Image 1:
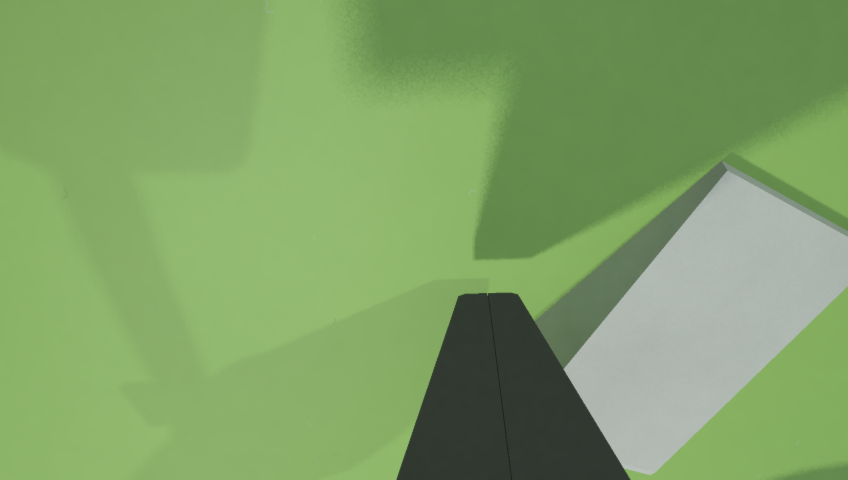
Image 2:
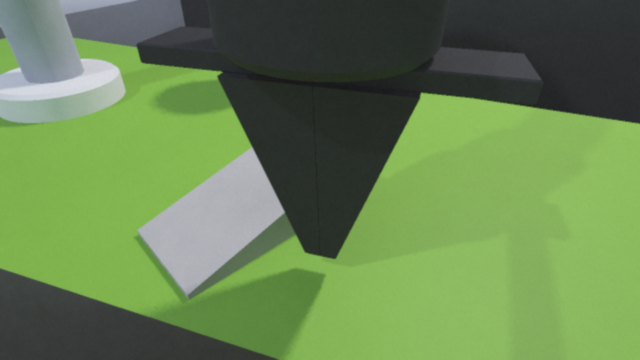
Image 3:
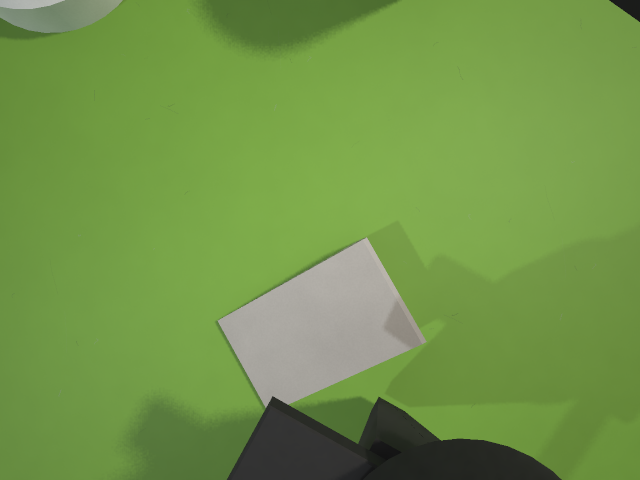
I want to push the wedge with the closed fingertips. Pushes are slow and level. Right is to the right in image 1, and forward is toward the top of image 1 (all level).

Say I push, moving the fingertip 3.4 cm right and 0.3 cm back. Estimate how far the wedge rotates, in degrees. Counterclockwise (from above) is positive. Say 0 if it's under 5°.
-21
